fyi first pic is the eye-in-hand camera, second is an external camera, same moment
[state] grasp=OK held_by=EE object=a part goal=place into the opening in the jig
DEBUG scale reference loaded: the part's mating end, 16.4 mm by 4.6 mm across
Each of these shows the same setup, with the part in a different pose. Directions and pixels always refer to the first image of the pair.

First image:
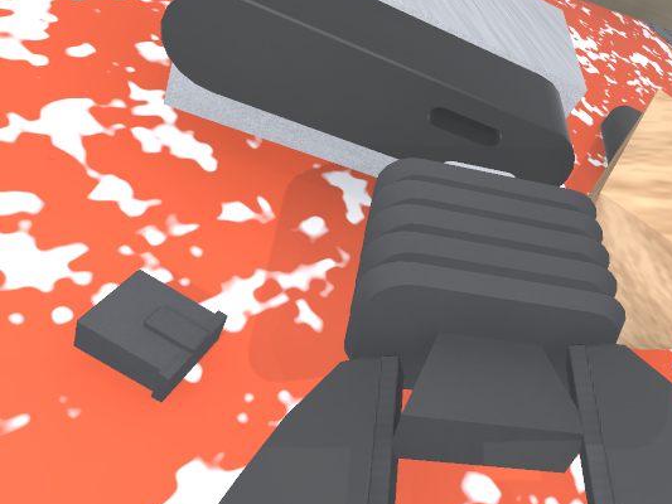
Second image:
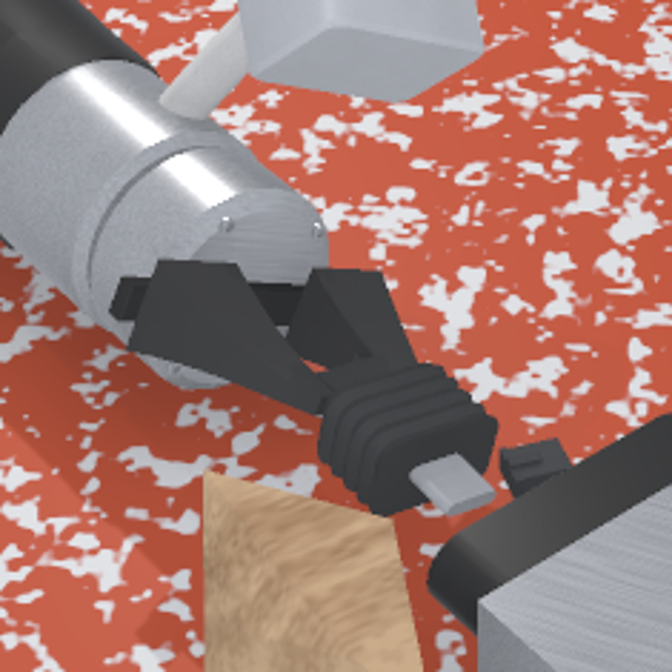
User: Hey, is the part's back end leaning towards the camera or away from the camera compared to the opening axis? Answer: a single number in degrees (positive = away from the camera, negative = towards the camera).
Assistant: -4

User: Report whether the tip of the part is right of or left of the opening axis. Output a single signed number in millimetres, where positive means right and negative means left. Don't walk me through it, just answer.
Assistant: +2.3

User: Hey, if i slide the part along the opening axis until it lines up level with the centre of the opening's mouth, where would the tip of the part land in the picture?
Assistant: (476, 137)

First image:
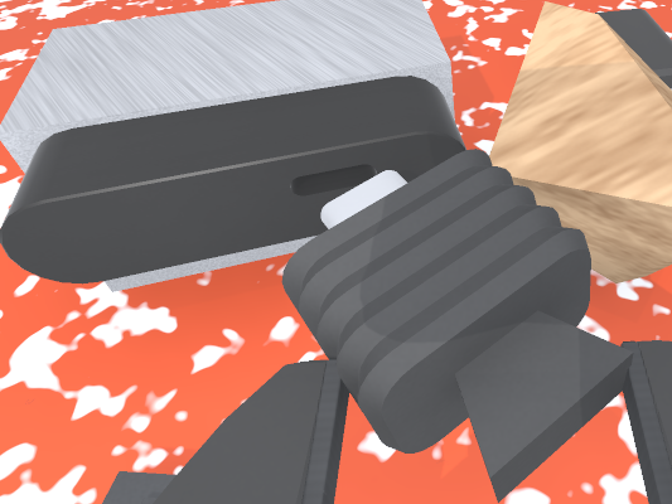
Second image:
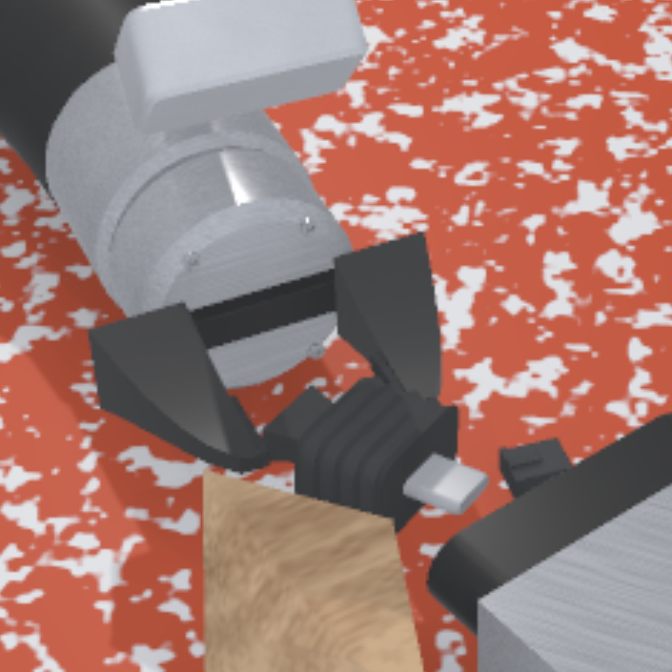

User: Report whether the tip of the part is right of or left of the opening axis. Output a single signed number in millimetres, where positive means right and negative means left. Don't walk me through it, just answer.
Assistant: +4.2

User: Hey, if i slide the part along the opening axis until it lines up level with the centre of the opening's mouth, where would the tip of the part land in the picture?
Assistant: (353, 160)

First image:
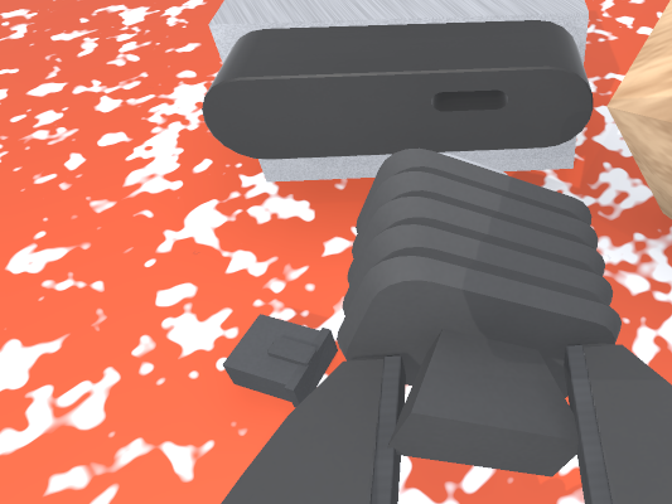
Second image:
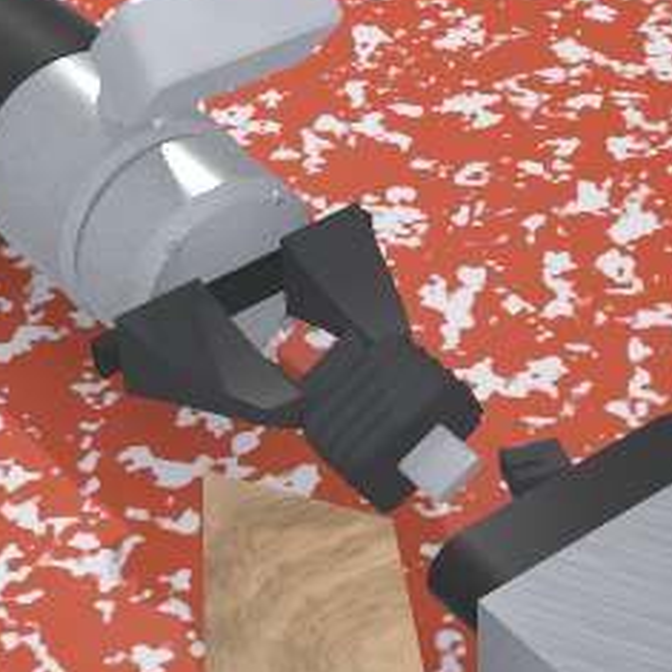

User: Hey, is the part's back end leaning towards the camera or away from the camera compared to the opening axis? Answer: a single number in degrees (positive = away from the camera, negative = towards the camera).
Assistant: -2

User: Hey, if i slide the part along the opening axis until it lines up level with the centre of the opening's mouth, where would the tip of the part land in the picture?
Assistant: (470, 109)

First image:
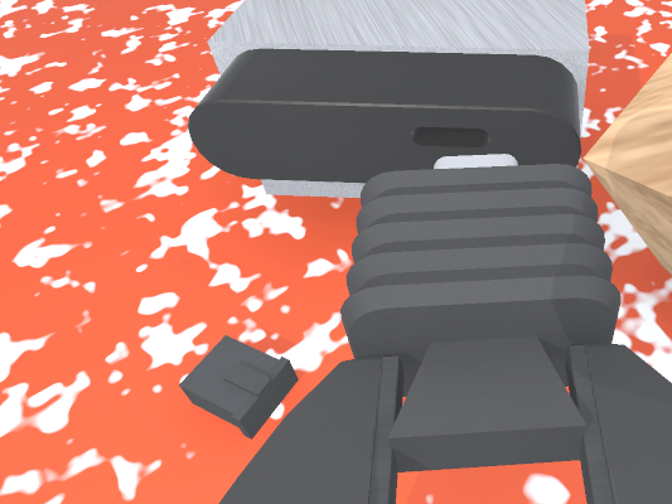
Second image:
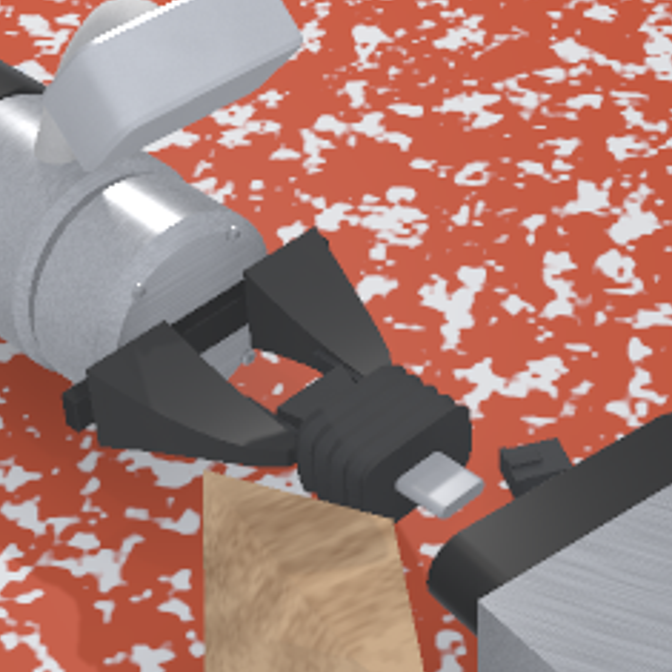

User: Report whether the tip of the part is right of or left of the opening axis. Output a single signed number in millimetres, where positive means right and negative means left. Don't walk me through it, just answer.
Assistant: +6.1

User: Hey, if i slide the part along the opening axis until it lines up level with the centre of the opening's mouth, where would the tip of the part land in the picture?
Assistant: (481, 128)

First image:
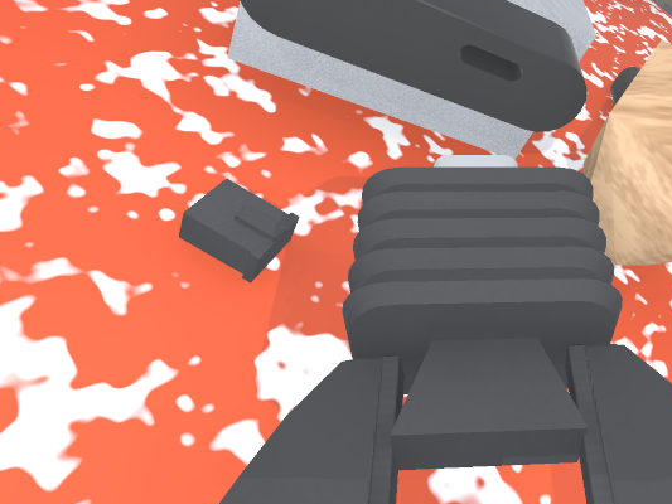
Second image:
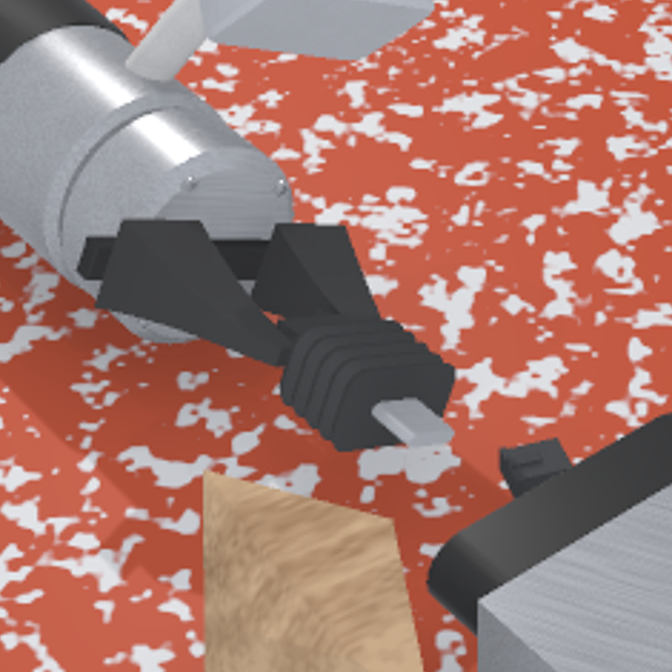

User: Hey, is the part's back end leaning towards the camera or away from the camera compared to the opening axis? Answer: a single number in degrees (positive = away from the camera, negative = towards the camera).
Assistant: 0

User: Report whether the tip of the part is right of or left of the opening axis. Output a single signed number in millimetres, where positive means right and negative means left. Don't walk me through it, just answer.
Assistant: -4.8

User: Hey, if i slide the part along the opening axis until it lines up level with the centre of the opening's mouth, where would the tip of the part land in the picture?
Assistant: (471, 63)

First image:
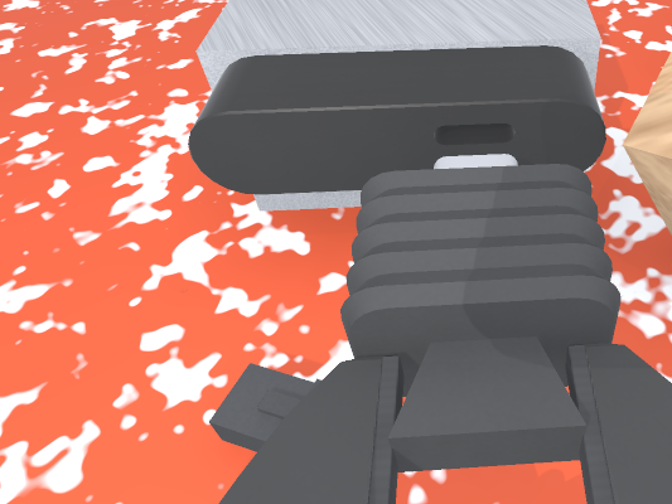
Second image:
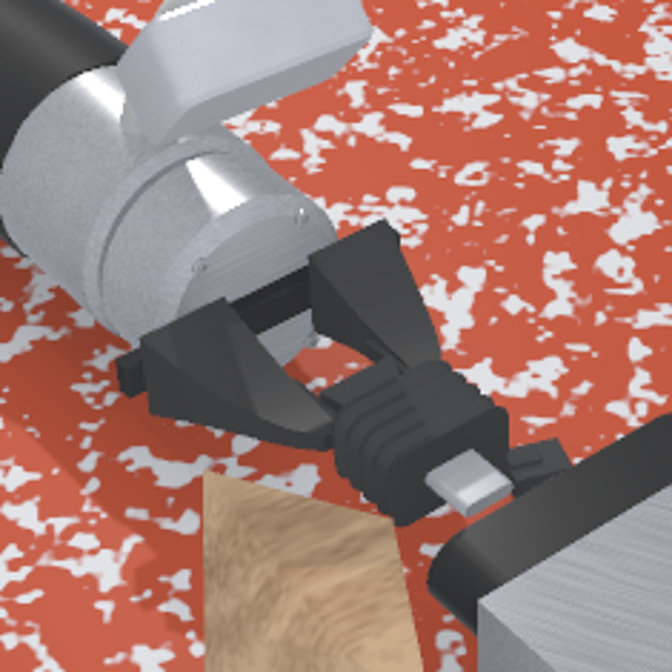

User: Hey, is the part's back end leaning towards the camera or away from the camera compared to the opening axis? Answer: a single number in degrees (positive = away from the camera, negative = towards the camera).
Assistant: 0

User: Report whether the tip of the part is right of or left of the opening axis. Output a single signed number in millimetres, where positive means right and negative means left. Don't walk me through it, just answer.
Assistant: 0.0

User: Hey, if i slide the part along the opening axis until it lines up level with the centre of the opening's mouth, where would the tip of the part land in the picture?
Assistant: (474, 134)
